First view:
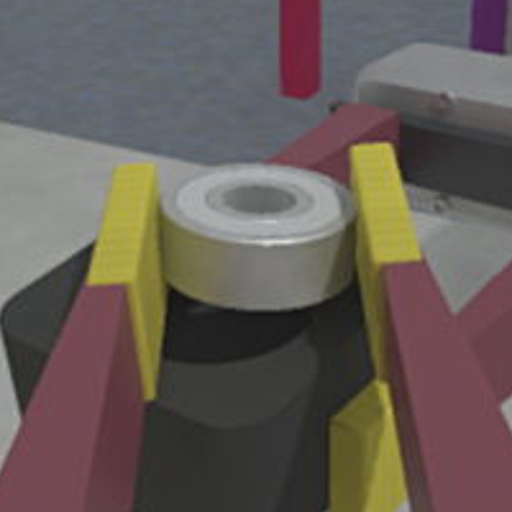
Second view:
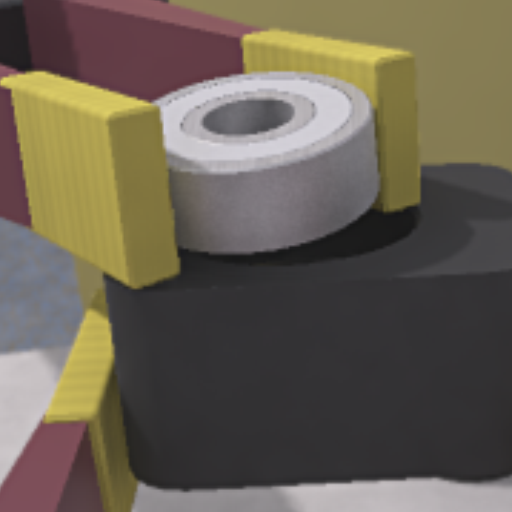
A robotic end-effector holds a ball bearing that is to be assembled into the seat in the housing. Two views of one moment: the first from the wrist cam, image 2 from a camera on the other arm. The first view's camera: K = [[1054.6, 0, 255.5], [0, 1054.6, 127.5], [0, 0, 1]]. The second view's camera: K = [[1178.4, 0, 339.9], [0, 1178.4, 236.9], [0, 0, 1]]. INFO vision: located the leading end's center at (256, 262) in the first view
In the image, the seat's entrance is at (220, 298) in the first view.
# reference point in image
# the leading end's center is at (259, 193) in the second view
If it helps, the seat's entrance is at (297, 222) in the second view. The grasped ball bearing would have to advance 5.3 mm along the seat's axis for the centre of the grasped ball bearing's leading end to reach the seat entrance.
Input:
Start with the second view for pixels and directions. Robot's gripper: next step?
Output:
Swing the ball bearing's rear end 2° to the right and 9° further from the camera, pivoting on its leading end. Move the ball bearing 4 mm to the right and 4 mm further from the camera. Then push it straight in.

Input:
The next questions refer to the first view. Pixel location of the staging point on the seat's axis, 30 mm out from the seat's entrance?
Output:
(199, 119)

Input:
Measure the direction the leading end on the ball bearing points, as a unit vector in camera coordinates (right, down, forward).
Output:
[-0.04, 0.95, 0.32]

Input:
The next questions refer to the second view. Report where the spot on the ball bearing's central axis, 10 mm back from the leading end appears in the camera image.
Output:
(248, 118)

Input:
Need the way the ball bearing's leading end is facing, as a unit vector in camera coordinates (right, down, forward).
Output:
[0.09, 0.87, 0.48]

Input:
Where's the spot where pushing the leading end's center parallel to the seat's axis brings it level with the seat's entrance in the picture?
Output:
(263, 235)

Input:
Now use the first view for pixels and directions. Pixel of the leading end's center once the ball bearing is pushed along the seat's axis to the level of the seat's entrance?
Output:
(259, 291)

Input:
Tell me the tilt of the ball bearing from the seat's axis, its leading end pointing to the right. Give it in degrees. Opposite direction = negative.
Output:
-7

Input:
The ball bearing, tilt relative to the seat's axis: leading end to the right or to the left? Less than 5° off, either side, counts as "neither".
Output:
left
